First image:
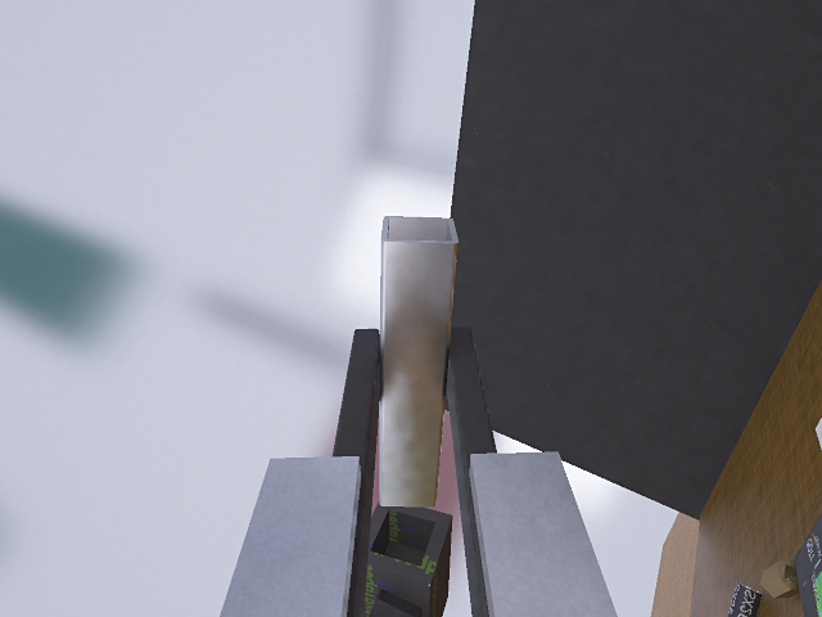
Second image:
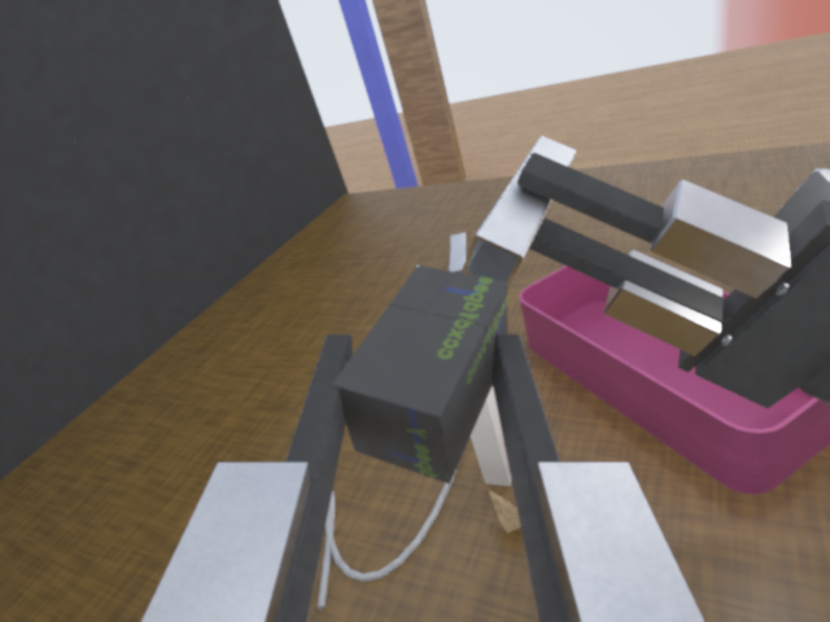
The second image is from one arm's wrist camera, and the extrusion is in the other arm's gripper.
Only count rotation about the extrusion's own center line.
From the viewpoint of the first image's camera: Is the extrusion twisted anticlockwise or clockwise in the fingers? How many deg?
0°
